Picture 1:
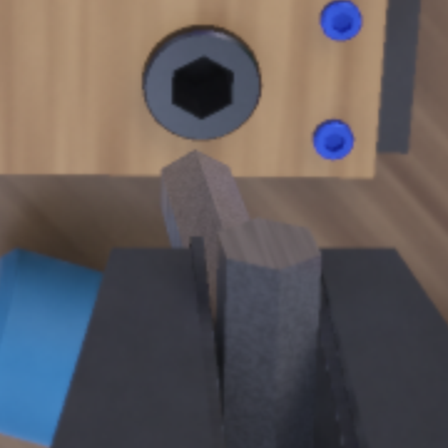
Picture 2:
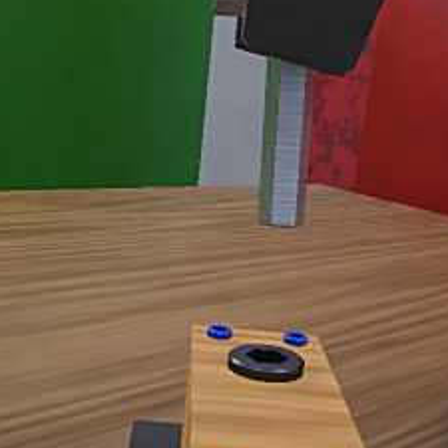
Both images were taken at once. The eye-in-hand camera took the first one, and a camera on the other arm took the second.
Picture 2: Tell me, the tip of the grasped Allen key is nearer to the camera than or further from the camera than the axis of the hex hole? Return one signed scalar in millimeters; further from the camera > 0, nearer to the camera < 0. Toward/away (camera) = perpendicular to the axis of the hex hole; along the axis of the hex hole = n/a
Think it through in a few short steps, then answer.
Picture 2: tip at (280, 225), hex hole at (266, 356)
Picture 1: tip at (194, 183), hex hole at (202, 87)
Let g be the gap along the axis, d the offset away from picture 2's camera, and s the offset to the right in picture 2
s ≈ -0.6 mm
In picture 2 it looks 23.0 mm out along the axis: 0.94 g + 0.34 d = 23.0
In picture 1 it looks -2.5 mm across the axis (right is positive): 0.95 d - 0.3 s = -2.5
Solving: g = 25.5 mm, d = -2.8 mm
Answer: -2.8
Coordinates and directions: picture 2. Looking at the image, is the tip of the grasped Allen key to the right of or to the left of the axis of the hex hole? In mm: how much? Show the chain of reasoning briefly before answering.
Tip at (280, 225), hex hole at (266, 356)
Gap along the axis ≈ 25.5 mm
Pushed straight in, it lands at (262, 361)
Its miss has a component of 3.4 px to the left
Scale that way ≈ 5.39 px/mm
Offset = 3.4 / 5.39 = 0.6 mm
Answer: 0.6 mm left
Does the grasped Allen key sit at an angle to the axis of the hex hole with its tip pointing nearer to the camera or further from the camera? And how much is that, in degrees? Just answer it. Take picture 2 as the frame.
4° nearer
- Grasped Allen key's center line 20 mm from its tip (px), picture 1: (226, 282)
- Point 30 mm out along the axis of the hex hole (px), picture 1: (224, 214)
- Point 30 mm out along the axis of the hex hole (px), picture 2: (287, 197)
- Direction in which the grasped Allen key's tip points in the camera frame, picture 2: [-0.07, 0.97, 0.25]
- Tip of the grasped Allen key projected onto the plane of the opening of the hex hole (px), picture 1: (180, 80)
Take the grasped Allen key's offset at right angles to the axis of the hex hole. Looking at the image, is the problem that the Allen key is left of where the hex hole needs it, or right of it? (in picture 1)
It's left of it.
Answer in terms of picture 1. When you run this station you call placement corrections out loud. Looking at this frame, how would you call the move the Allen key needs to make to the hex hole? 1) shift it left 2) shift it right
2
